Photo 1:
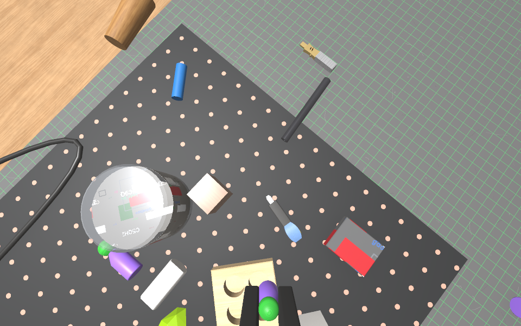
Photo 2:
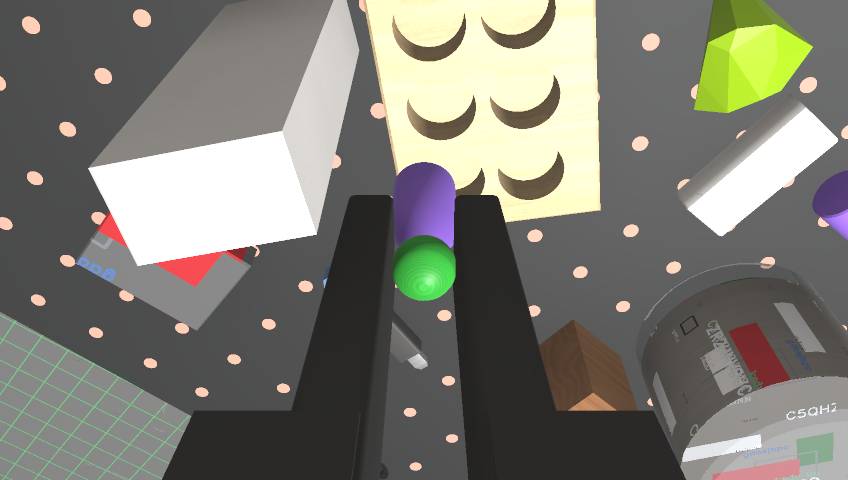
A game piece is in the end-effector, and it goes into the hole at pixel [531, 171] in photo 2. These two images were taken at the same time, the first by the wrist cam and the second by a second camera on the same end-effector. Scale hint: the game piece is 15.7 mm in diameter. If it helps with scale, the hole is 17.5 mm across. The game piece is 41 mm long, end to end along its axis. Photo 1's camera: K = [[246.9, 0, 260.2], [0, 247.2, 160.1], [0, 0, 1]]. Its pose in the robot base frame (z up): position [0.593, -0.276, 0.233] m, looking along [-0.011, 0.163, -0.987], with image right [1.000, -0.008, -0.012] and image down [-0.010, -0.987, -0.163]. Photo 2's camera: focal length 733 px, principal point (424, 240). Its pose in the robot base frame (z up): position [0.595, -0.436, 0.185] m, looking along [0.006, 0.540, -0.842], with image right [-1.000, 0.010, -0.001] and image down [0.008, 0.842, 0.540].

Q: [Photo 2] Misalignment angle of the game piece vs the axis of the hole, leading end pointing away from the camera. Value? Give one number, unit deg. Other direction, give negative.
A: -1
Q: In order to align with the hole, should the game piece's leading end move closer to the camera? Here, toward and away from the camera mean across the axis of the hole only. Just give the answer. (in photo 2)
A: no
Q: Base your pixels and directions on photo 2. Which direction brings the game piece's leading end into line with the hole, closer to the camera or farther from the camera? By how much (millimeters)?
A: farther, 4 mm
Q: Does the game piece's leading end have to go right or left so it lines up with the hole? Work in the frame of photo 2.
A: right
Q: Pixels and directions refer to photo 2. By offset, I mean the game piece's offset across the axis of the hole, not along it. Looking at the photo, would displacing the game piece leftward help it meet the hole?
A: No
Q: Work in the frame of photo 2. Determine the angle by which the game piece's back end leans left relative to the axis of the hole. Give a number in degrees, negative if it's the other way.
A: 0
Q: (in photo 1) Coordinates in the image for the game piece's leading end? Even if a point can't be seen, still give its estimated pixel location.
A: (267, 290)
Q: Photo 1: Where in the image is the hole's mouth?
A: (234, 286)
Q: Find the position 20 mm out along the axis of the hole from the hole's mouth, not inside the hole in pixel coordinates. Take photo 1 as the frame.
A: (230, 295)
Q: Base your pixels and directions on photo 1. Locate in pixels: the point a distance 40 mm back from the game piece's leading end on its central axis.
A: (268, 312)
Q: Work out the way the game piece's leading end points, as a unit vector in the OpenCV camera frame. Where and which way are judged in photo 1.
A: [0.01, 0.18, 0.98]
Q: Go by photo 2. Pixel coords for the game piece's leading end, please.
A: (424, 188)
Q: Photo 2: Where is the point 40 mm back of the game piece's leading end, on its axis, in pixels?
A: (423, 283)
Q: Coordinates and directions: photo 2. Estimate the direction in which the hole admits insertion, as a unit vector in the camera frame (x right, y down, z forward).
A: [0.00, -0.54, 0.84]
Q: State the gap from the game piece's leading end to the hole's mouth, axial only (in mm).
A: 10 mm
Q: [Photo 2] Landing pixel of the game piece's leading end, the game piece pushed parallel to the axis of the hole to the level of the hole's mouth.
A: (424, 170)
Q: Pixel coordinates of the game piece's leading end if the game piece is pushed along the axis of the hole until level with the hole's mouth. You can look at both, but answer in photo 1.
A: (267, 286)
